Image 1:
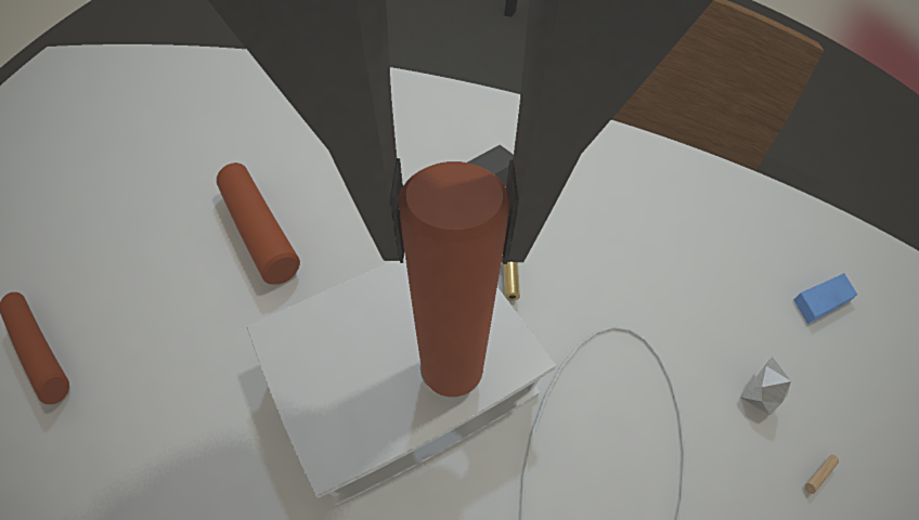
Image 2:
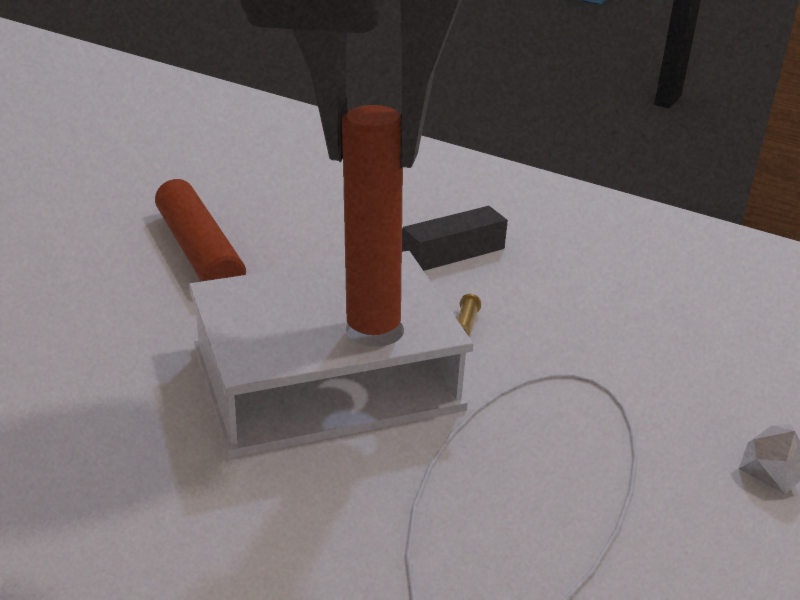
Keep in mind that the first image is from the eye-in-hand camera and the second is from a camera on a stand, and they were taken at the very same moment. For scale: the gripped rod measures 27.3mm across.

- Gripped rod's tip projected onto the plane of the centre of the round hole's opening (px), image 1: (451, 375)
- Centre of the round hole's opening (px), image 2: (375, 329)
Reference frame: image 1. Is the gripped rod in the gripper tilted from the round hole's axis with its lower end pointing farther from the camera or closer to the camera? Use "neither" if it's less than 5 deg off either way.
neither
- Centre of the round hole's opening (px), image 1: (451, 367)
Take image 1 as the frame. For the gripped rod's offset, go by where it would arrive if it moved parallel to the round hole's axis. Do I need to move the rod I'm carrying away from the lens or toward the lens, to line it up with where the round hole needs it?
I need to move it away from the lens.
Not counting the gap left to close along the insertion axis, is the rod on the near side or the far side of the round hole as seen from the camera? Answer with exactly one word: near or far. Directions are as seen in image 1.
near
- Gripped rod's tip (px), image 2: (373, 321)
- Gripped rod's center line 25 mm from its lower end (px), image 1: (452, 346)
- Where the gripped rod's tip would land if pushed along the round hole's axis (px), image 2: (373, 333)
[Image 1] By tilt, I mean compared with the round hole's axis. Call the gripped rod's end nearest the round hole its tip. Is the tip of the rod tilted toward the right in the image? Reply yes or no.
yes
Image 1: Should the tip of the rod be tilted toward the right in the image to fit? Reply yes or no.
no
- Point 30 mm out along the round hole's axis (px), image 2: (376, 279)
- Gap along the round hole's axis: 7.4 mm
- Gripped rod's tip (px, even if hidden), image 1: (452, 369)
